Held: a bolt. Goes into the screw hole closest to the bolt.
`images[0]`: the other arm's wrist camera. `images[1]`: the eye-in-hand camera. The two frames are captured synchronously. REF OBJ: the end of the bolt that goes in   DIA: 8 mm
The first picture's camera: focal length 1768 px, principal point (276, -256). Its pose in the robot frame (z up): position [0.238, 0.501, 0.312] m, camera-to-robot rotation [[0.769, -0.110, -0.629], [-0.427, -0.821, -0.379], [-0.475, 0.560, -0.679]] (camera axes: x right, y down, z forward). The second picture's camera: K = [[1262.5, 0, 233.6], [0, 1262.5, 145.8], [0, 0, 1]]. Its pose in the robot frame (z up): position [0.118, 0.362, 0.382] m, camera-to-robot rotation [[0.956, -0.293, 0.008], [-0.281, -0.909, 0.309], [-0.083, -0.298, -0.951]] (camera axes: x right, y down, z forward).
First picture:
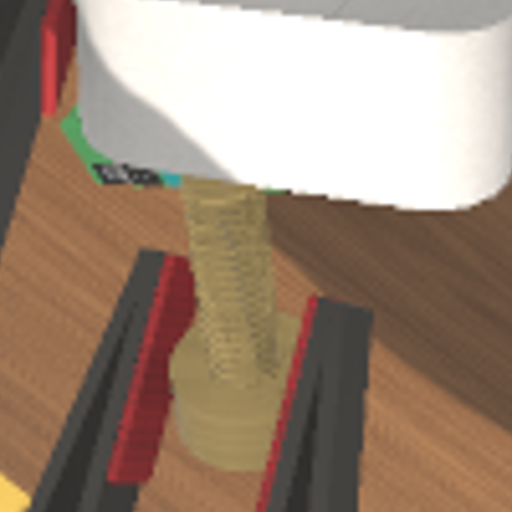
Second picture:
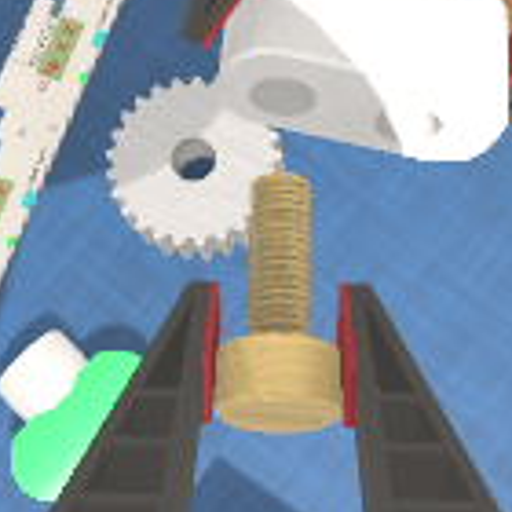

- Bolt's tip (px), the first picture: (220, 175)
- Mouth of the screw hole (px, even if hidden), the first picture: (187, 109)
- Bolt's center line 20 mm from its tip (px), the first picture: (241, 336)
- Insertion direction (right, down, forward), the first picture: [0.00, -0.92, -0.40]
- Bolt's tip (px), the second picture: (280, 184)
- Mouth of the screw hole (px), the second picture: (282, 97)
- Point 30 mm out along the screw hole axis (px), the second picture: (260, 306)
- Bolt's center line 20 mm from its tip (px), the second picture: (278, 330)
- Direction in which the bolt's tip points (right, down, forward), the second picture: [0.03, -0.88, 0.47]
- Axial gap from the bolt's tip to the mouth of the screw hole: 10 mm
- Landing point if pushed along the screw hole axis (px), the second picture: (287, 118)
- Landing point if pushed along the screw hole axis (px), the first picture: (219, 83)

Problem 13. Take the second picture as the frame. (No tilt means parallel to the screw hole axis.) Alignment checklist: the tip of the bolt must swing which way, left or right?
right

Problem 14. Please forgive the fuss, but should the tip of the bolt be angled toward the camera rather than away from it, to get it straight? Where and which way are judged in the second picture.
No

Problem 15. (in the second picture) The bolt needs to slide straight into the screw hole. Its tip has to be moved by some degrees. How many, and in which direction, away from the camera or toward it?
3 degrees, away from the camera.

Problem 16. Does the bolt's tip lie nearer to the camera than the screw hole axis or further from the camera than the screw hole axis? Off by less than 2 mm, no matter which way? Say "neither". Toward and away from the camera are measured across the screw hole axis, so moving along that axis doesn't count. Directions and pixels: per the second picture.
Further

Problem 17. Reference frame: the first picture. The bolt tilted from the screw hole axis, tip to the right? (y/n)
No

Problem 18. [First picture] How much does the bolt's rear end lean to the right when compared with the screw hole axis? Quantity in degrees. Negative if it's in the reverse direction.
5
